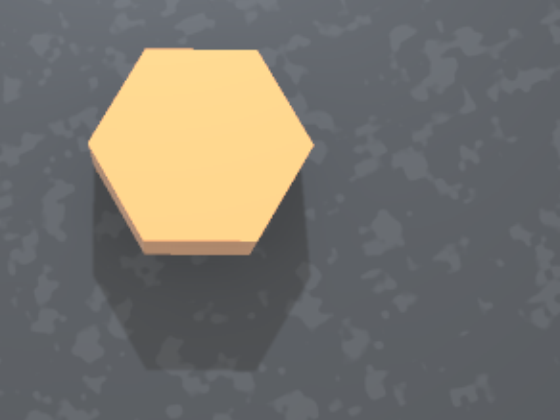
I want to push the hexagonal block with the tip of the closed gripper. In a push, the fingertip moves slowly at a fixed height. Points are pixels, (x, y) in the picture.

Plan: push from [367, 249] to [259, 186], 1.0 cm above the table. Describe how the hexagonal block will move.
It slides along with almost no turn.
